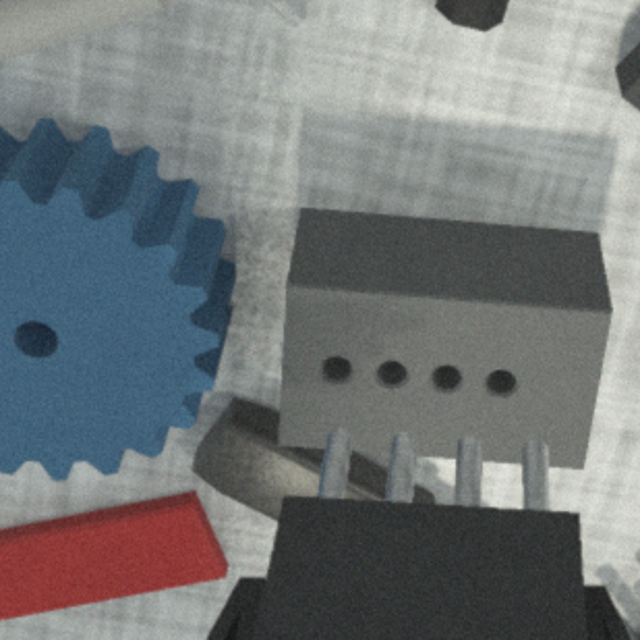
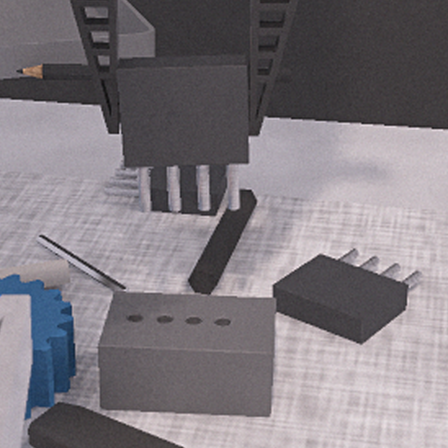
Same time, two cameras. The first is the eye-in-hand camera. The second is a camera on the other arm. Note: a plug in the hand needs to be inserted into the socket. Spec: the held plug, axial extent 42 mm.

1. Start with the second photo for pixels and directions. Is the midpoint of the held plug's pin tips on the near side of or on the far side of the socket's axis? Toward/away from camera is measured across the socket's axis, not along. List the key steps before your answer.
The second photo: leading end at [189, 208], socket at [179, 318]
The first photo: leading end at [437, 444], socket at [419, 376]
Let g be the gap along the axis, d the offset away from the second photo's camera, and s the offset to the right in the second photo
s ≈ 3.0 mm
In the second photo it looks 29.9 mm out along the axis: 0.86 g + 0.51 d = 29.9
In the first photo it looks 7.9 mm out along the axis: 0.62 g - 0.78 d - 0.03 s = 7.9
Solving: g = 27.8 mm, d = 11.8 mm
=> far side

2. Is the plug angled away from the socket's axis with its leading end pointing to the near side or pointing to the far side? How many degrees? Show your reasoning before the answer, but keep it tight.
If it were straight, the plug would be seen about 64° from end-on
It's seen about 64° from end-on
Its back end leans 64 - 64 = 0°
=> 0 deg

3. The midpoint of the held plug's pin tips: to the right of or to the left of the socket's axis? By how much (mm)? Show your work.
Leading end at [189, 208], socket at [179, 318]
Gap along the axis ≈ 27.8 mm
Pushed straight in, it lands at [189, 297]
Its miss has a component of 10.7 px right
Scale that way ≈ 3.6 px/mm
Offset = 10.7 / 3.6 = 3.0 mm
=> right, 3.0 mm

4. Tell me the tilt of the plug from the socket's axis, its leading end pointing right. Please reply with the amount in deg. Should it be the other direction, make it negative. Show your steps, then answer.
Leading end at [189, 208]
30 mm back along its center line: [184, 105]
If it were straight, that would be at [189, 104]
The difference has a component of 5.2 px left
At about 3.84 px/mm, that's 5.2 / 3.84 = 1.4 mm
Its back end leans asin(1.4 / 30) = 3° that way, so its leading end points right
=> 3

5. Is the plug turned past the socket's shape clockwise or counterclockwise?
counterclockwise

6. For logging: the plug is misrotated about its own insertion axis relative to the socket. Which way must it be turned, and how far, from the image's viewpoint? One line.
clockwise 4 degrees
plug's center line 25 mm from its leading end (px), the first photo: [424, 605]
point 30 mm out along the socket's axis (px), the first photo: [414, 530]
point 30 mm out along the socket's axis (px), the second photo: [178, 220]
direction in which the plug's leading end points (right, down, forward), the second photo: [0.02, 0.88, 0.47]
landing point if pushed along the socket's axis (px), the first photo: [439, 309]

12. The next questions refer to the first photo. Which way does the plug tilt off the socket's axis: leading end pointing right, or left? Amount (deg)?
right, 3 deg

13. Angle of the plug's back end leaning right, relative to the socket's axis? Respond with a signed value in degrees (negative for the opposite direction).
-3
